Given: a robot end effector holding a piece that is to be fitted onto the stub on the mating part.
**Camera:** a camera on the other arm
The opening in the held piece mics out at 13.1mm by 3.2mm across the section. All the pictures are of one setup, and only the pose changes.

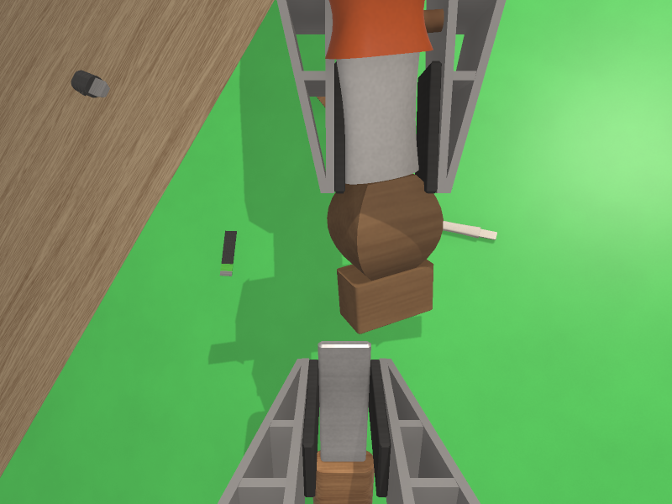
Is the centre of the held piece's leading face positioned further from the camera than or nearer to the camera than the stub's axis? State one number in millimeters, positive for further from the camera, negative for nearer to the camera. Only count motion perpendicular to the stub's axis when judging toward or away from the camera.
10.4

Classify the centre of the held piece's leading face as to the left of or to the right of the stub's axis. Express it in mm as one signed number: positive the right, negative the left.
9.4

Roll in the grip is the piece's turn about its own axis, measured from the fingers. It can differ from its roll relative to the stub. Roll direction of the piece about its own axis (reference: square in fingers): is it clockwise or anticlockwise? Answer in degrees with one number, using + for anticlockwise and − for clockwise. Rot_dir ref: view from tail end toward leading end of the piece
25

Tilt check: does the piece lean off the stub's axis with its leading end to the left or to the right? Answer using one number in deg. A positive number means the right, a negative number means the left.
4
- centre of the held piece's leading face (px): [386, 311]
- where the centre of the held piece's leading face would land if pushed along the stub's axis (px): [385, 317]
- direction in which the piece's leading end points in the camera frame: [0.07, 0.90, 0.43]

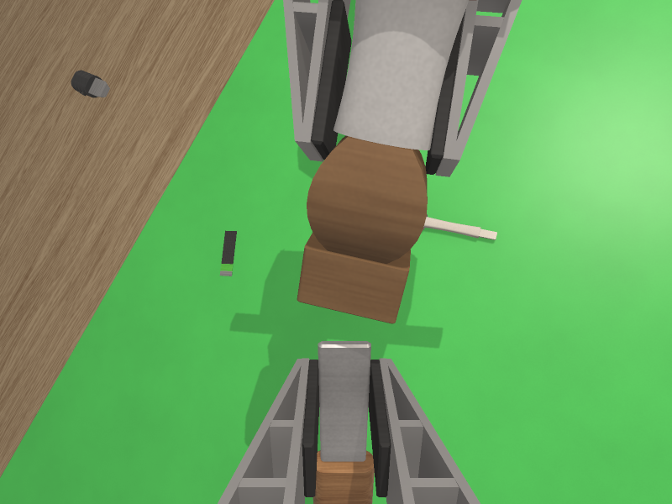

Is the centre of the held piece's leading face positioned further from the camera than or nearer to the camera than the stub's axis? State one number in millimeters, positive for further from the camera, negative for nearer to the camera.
-1.3

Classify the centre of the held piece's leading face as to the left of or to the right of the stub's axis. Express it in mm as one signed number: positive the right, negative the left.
0.8

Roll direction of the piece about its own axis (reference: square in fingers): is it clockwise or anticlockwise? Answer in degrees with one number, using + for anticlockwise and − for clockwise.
0

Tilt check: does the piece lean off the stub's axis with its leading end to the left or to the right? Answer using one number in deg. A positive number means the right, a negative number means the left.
-9
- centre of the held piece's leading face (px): [348, 300]
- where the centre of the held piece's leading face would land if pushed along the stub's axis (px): [348, 346]
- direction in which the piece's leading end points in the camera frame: [-0.16, 0.88, 0.44]

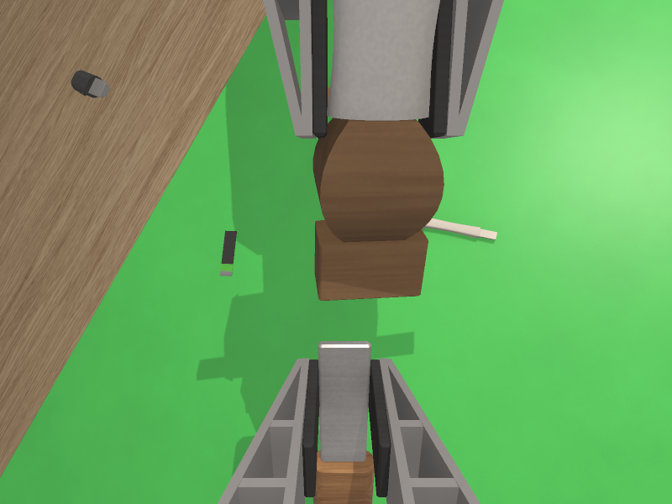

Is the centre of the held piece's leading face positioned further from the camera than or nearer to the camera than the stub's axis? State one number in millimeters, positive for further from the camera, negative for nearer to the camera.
-1.5

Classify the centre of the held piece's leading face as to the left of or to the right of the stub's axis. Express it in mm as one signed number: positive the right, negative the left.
4.3

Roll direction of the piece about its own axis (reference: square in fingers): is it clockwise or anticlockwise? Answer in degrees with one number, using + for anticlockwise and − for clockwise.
7

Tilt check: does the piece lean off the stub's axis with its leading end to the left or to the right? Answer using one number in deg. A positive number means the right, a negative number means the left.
-2
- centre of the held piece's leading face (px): [366, 284]
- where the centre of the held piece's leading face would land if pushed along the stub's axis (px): [363, 347]
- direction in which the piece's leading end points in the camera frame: [-0.03, 0.87, 0.50]

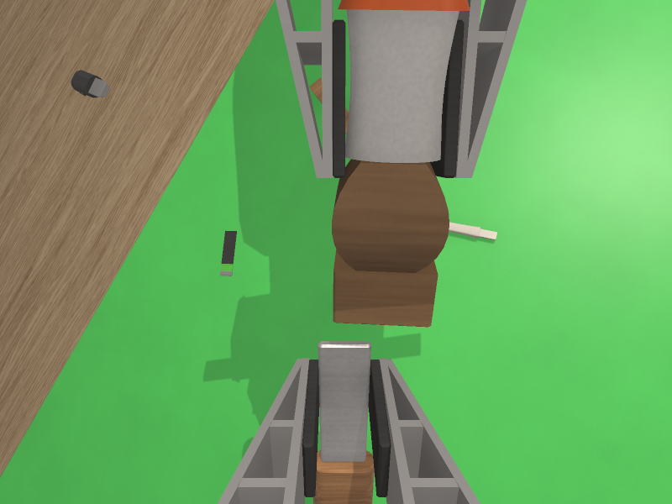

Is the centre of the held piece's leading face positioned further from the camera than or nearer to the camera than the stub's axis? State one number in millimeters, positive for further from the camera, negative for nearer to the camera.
0.6

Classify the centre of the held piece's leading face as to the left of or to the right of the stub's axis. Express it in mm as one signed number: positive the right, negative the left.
7.8

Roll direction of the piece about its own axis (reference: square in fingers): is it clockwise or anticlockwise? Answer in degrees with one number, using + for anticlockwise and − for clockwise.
-3

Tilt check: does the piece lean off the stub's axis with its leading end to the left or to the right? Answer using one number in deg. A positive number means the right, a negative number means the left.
-1
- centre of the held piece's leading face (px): [381, 311]
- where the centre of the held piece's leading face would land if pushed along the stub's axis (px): [379, 342]
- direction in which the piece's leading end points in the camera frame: [-0.01, 0.88, 0.47]

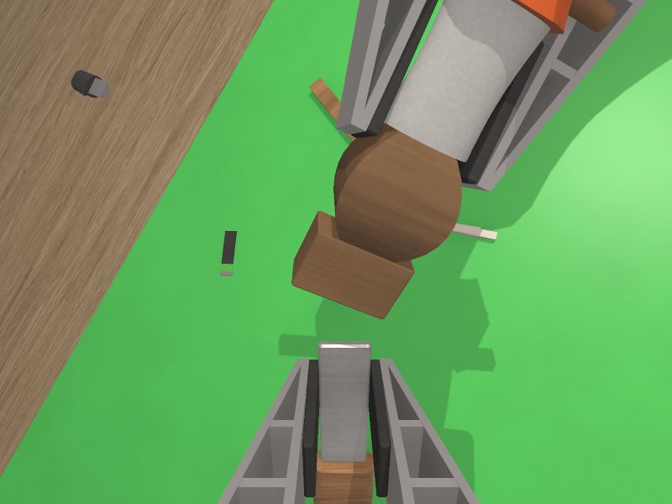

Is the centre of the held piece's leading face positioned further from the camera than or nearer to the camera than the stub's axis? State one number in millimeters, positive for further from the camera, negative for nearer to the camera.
-2.0

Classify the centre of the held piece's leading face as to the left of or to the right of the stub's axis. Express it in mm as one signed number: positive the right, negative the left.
-1.5

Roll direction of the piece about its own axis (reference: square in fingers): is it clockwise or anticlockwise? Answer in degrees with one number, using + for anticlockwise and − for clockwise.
0

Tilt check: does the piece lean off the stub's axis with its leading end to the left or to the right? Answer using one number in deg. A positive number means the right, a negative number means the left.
-26
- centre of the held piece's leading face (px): [337, 289]
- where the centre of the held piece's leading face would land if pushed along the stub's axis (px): [337, 348]
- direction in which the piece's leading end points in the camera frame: [-0.44, 0.79, 0.42]

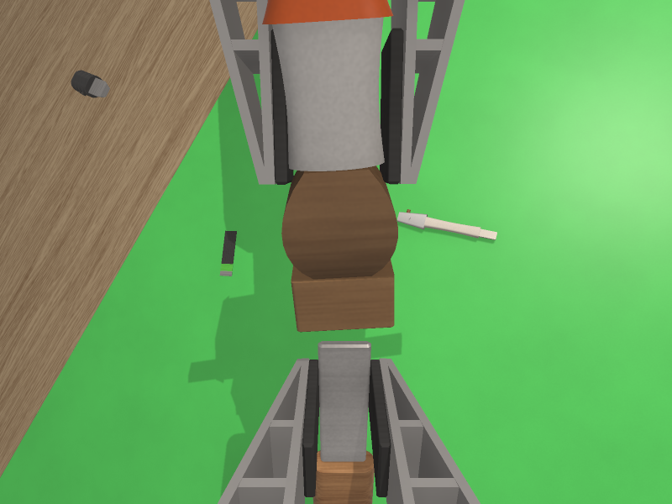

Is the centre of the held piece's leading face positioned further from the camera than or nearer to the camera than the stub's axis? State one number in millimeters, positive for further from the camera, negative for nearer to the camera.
0.0

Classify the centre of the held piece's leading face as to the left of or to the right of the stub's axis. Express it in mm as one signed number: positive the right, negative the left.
0.0

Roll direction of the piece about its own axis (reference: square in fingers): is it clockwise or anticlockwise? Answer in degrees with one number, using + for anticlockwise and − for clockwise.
0

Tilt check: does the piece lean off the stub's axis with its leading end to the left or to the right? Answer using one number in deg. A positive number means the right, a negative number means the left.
3
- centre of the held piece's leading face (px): [344, 315]
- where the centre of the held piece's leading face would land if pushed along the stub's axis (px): [344, 342]
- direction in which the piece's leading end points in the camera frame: [0.06, 0.87, 0.48]

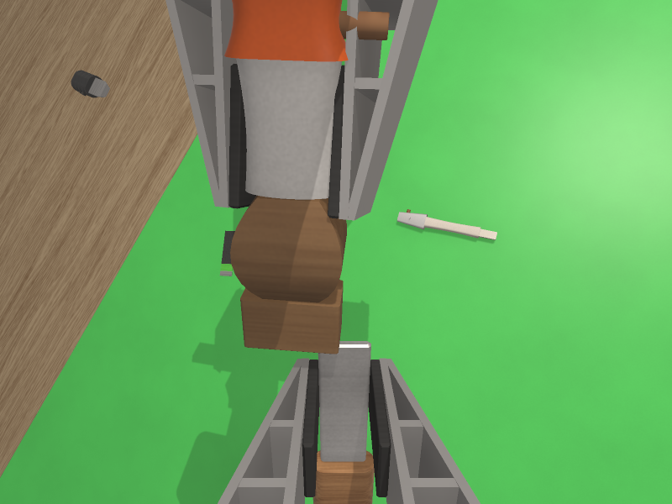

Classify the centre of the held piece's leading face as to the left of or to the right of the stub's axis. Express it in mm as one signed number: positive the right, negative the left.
-11.2

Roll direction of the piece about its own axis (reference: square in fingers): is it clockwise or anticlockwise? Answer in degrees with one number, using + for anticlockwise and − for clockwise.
11

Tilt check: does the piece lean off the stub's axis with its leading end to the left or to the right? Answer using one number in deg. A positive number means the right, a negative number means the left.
-2
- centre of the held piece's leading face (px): [294, 336]
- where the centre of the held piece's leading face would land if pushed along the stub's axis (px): [295, 343]
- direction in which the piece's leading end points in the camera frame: [-0.03, 0.88, 0.47]

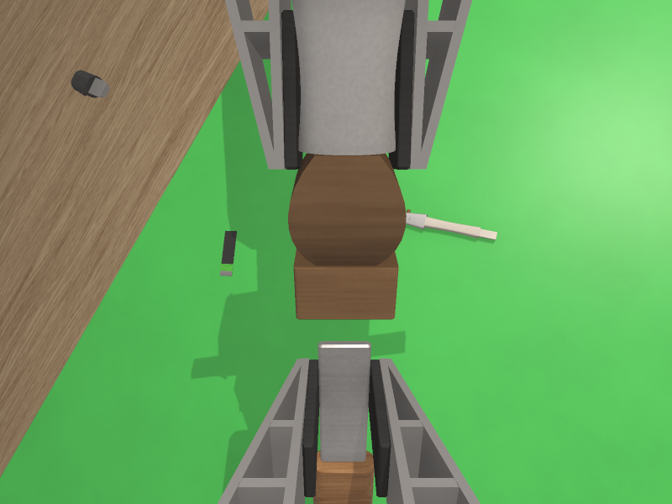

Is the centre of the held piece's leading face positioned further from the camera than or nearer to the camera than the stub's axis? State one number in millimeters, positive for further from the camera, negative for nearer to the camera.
0.0

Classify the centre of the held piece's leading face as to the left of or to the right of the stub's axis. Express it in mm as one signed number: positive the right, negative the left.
0.0

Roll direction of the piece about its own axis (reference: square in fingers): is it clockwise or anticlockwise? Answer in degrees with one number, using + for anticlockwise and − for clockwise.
0

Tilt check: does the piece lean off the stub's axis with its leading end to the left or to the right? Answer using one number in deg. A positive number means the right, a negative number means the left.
0
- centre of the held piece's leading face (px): [345, 305]
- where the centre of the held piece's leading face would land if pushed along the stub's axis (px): [344, 342]
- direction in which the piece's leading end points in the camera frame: [0.00, 0.88, 0.48]
